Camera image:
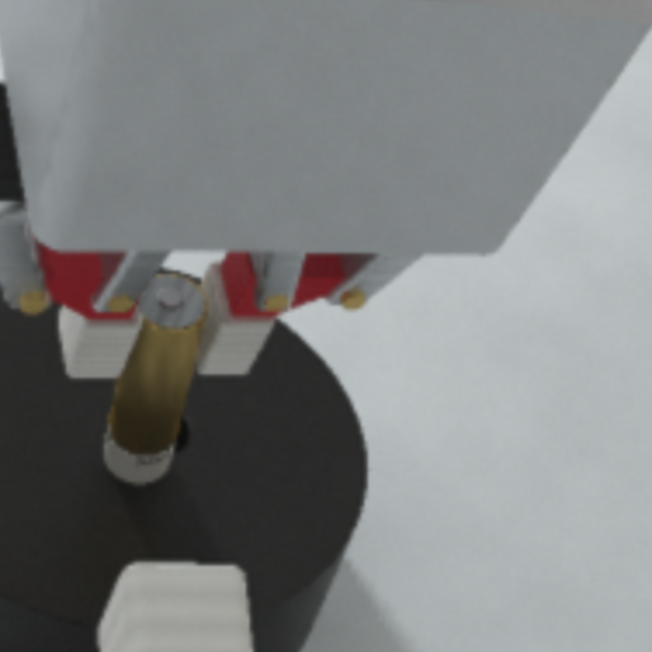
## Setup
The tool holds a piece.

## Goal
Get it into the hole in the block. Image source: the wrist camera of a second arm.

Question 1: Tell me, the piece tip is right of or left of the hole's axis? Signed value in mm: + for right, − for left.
-2.8

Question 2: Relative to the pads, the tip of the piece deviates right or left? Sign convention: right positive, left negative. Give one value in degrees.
+4

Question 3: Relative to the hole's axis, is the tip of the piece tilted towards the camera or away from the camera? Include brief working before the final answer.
Tip at (136, 456)
50 mm back along its center line: (170, 300)
If it were straight, that would be at (174, 278)
The difference has a component of 21.5 px towards the camera
At about 3.51 px/mm, that's 21.5 / 3.51 = 6.1 mm
Its rear end leans asin(6.1 / 50) = 7° that way, so its tip points away from the camera
Final answer: away

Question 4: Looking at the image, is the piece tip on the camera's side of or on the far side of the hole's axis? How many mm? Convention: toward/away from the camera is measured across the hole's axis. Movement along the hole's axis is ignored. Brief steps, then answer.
Tip at (136, 456), hole at (156, 426)
Gap along the axis ≈ 0.9 mm
Pushed straight in, it lands at (136, 459)
Its miss has a component of 36.6 px towards the camera
Scale that way ≈ 3.4 px/mm
Offset = 36.6 / 3.4 = 10.8 mm
Final answer: 10.8 mm to the camera's side

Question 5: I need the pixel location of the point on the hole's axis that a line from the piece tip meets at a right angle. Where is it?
(157, 423)

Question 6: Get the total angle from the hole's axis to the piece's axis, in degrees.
7
